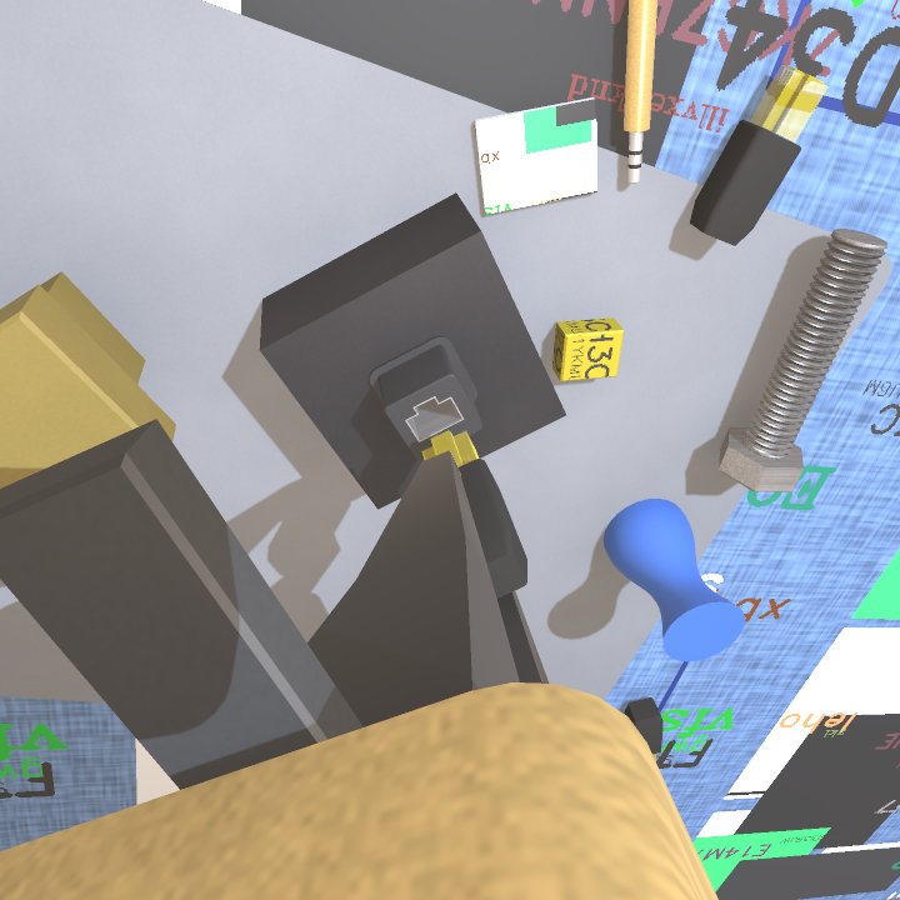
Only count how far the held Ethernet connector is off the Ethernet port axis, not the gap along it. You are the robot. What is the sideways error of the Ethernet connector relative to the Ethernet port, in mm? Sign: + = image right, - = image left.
+1.1 mm

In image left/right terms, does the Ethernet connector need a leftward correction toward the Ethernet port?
Yes

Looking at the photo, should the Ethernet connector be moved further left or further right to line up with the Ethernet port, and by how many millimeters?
Further left, 1.1 mm

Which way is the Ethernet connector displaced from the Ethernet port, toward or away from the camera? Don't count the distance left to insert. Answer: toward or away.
away

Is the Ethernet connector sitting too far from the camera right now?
Yes

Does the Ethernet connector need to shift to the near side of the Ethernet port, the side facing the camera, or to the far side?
near
